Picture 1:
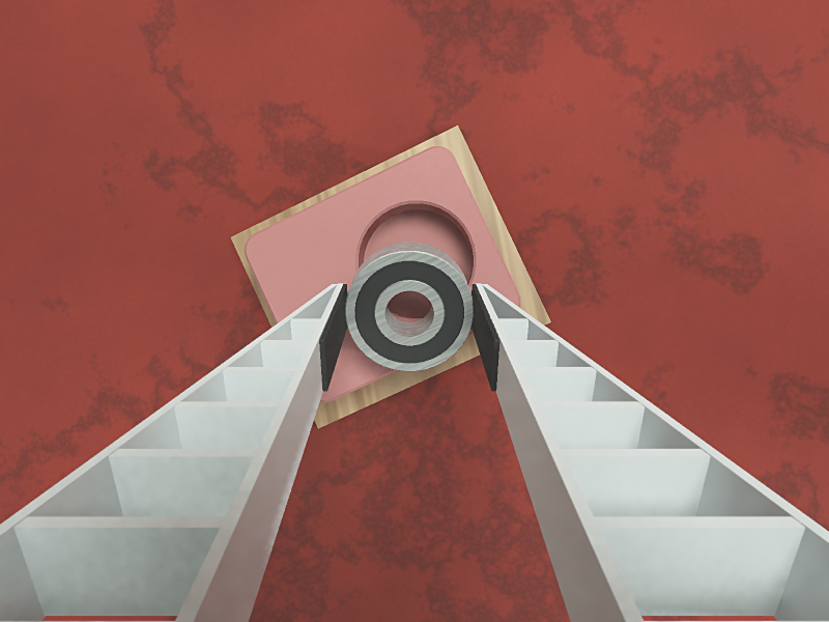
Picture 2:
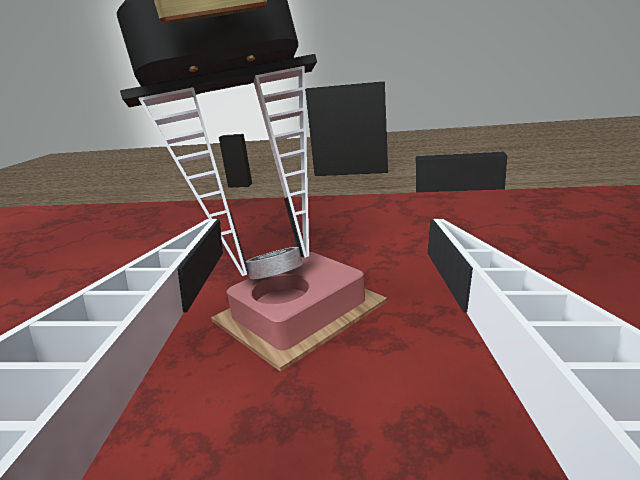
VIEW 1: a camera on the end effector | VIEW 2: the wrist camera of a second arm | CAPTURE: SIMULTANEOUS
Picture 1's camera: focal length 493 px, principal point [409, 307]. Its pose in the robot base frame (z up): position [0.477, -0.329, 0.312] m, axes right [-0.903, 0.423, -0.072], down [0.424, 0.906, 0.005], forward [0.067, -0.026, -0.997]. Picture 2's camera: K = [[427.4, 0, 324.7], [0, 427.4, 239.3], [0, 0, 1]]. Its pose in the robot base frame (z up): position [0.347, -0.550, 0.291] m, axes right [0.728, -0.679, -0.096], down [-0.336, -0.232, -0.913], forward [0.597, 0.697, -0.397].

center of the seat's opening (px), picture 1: [415, 261]
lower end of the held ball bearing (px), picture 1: [409, 301]
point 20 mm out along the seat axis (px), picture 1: [410, 254]
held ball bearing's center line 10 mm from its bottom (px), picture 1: [409, 312]
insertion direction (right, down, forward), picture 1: [0.07, -0.01, 1.00]
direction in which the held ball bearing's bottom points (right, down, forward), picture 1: [0.00, -0.34, 0.94]
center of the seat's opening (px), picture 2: [280, 288]
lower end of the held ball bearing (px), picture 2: [276, 270]
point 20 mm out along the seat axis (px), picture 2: [275, 260]
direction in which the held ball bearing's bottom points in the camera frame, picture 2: [0.26, 0.96, 0.09]
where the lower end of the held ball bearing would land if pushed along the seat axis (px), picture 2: [278, 279]
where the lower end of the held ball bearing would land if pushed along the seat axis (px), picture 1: [411, 301]
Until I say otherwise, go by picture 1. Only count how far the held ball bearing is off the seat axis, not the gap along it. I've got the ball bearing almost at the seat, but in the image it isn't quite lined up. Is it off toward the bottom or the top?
bottom
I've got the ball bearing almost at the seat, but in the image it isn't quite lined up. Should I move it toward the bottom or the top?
top
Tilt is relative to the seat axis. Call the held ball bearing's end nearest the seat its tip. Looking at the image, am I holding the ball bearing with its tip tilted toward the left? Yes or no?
Yes
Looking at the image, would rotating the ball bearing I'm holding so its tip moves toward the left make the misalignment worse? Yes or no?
Yes
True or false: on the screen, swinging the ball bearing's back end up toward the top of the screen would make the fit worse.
False
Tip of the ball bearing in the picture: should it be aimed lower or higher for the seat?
lower
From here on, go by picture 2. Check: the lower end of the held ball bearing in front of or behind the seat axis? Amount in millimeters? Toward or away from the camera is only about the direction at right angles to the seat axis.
13 mm behind
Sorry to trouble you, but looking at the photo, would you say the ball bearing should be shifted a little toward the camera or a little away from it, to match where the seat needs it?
toward
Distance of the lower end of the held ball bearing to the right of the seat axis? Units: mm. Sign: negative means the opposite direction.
0
